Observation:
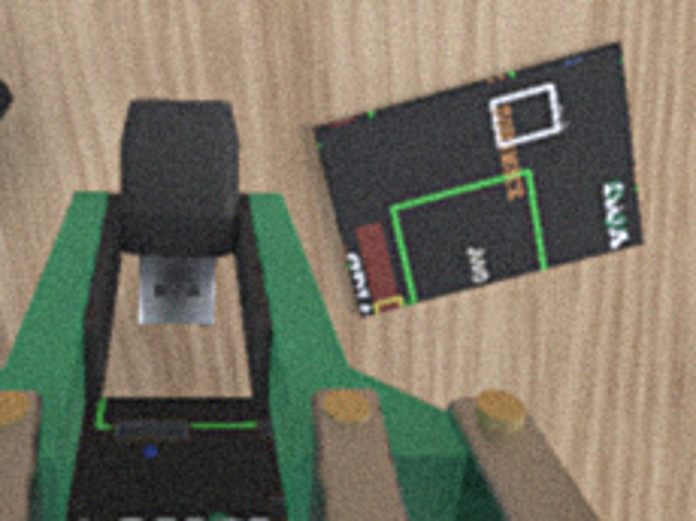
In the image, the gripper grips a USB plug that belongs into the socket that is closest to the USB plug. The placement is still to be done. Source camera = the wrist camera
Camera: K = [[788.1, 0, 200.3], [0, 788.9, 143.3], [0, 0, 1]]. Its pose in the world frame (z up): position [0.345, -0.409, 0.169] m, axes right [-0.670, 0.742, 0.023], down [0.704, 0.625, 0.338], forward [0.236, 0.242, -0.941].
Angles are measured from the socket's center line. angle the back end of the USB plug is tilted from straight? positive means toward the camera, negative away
-10°
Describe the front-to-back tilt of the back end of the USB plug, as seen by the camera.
Leaning away from the camera
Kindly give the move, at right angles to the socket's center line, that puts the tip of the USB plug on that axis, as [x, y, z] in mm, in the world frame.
[2.8, -3.2, 0.1]
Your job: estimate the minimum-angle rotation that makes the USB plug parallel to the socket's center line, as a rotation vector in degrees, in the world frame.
[-7, 8, 1]
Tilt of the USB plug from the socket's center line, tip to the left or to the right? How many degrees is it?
Left, 1°
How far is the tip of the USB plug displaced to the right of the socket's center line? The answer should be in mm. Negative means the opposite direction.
4.2
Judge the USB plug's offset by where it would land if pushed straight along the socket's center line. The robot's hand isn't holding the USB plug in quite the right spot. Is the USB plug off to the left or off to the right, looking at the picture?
It's off to the right.
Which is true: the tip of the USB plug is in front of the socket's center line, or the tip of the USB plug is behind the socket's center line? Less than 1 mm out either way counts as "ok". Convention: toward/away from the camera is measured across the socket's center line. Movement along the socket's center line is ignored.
ok
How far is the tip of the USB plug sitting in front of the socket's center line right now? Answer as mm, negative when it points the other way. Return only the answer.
0.0
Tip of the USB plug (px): (176, 319)
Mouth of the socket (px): (151, 430)
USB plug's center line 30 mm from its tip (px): (180, 137)
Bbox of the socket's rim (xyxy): [114, 421, 187, 440]
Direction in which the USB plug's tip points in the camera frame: [-0.02, 0.99, 0.16]
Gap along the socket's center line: 21.8 mm
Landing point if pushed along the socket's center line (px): (176, 430)
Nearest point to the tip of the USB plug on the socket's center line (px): (150, 320)
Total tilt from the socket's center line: 10°
